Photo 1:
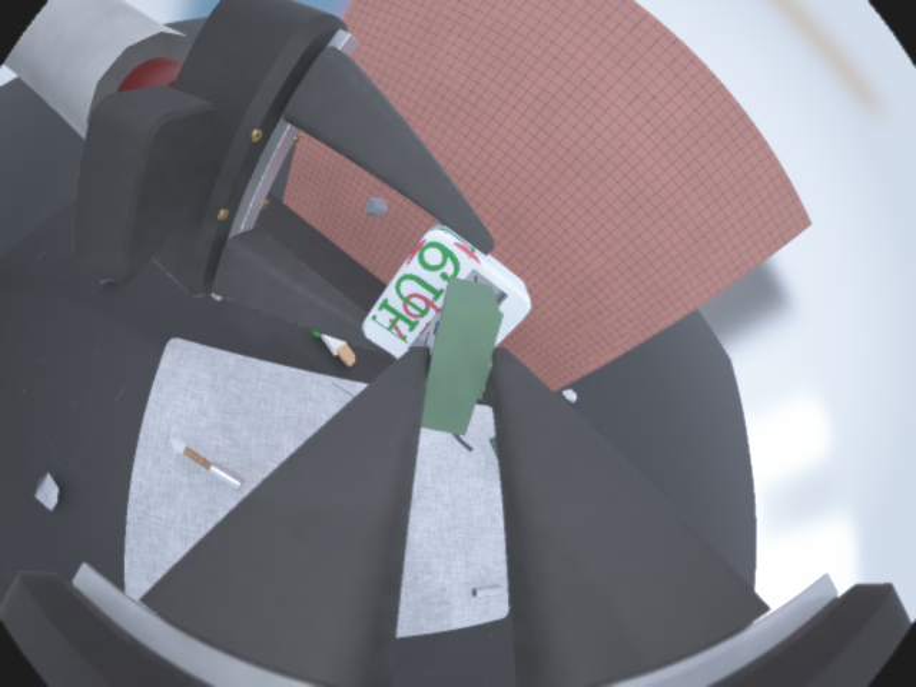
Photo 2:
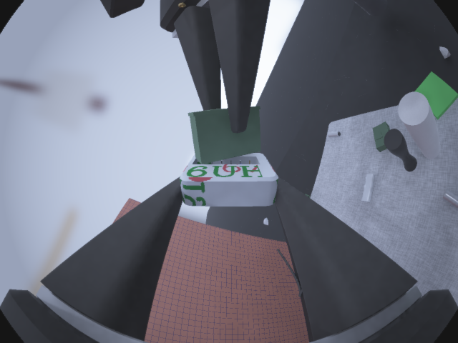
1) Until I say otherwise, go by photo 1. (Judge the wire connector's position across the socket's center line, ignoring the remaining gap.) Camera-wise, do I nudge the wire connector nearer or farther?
nearer
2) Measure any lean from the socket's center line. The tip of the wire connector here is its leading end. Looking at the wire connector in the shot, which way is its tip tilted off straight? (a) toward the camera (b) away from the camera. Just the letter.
b
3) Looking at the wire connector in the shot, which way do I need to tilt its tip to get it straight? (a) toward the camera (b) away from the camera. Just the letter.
a
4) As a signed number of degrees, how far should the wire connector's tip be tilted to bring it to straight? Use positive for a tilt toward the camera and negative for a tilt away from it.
+4°
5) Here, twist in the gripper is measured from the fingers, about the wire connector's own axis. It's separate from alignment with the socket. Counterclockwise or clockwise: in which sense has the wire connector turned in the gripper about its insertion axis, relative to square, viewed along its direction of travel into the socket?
Clockwise
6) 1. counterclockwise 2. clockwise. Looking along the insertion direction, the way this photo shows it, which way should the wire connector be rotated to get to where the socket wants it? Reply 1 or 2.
2
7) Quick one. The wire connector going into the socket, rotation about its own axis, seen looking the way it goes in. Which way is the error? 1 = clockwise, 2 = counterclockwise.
2
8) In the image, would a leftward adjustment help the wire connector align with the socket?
Yes
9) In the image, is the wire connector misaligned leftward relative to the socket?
No
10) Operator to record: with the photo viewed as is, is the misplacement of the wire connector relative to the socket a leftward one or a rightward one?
Rightward
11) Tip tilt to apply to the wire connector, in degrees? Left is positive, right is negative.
-3°
